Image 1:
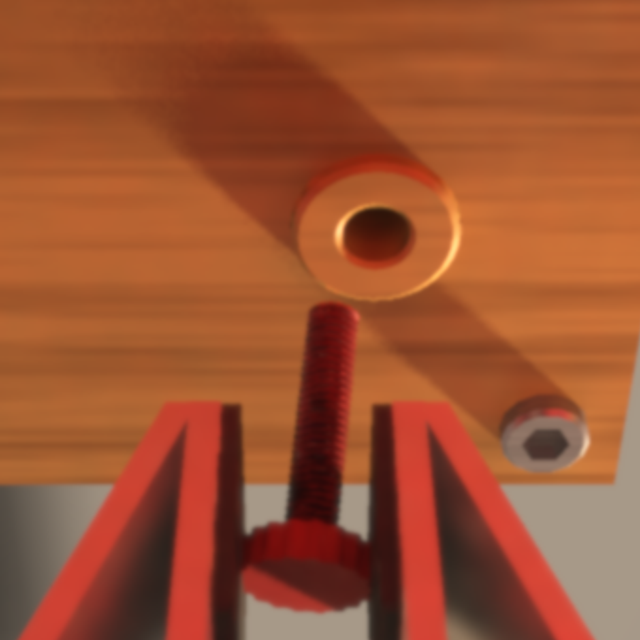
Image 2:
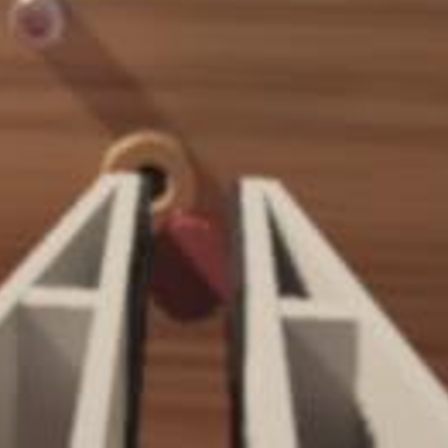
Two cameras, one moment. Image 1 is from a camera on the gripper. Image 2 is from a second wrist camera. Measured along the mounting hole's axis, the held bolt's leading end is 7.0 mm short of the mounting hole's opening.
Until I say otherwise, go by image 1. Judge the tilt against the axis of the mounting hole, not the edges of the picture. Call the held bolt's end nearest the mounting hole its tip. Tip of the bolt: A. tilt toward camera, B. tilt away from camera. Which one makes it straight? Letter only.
B

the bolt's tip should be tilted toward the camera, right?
no

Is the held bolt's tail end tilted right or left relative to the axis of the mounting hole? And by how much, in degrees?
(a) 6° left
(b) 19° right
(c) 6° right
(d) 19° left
a

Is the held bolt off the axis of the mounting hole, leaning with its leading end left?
no

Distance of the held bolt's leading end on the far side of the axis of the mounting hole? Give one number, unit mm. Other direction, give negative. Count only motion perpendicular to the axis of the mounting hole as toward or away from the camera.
0.2

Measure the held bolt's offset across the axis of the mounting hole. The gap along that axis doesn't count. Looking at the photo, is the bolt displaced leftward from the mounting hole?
Yes

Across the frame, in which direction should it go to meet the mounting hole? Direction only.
right
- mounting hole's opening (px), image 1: [376, 237]
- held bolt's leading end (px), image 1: [333, 314]
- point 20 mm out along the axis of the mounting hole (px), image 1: [387, 468]
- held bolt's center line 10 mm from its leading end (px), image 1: [317, 469]
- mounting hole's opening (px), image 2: [149, 186]
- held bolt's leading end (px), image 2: [173, 223]
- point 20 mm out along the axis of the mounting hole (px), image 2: [137, 316]
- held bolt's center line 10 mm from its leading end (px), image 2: [182, 250]
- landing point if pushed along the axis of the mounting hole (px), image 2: [175, 184]
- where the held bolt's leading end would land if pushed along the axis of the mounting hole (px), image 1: [332, 241]
